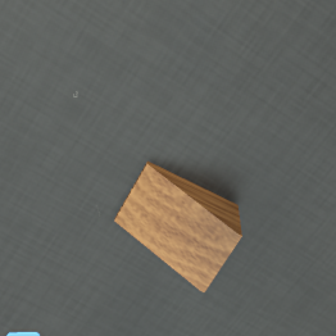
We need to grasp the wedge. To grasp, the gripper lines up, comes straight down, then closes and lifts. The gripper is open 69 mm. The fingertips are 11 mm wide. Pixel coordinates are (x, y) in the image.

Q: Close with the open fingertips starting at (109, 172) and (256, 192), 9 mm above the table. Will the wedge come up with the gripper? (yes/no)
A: no
